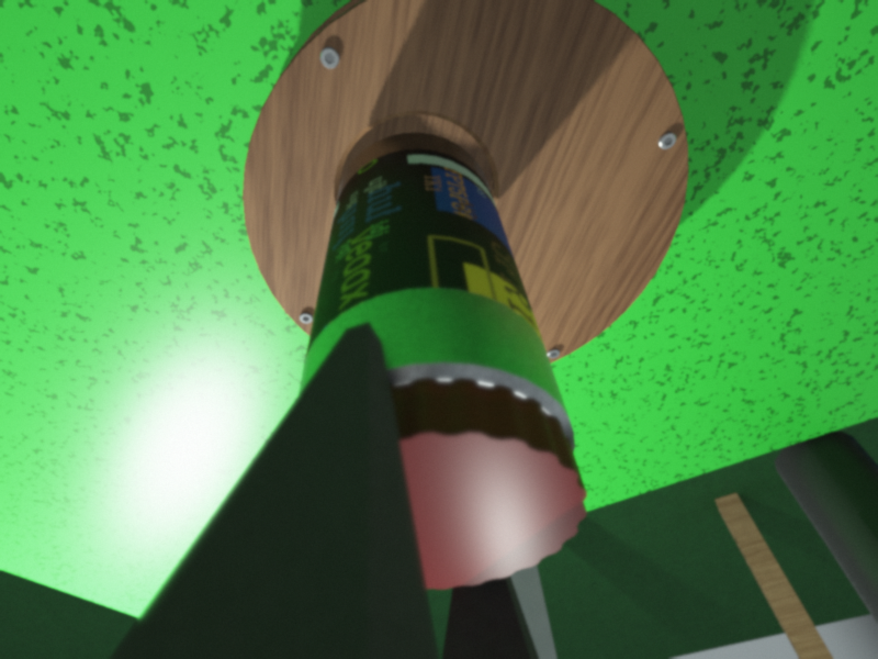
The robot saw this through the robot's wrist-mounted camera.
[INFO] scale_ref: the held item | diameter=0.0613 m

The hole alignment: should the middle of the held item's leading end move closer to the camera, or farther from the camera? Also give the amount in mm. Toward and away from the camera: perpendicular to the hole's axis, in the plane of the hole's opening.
0 mm
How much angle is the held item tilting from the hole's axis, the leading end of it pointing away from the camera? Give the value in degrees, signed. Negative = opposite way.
0
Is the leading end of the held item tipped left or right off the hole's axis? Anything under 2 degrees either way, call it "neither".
neither
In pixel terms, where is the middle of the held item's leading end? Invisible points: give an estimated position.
(414, 208)
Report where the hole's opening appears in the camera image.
(417, 197)
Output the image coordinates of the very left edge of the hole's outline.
(340, 202)
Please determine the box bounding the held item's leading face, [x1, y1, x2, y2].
[342, 136, 485, 268]
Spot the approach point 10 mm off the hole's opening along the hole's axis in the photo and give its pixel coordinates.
(418, 208)
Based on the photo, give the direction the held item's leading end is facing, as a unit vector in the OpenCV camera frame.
[-0.06, -0.65, 0.76]
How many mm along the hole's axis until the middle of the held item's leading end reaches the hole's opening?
10 mm
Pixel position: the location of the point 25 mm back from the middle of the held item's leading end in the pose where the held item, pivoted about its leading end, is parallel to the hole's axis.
(416, 240)
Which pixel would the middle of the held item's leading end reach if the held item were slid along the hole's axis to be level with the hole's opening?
(414, 198)
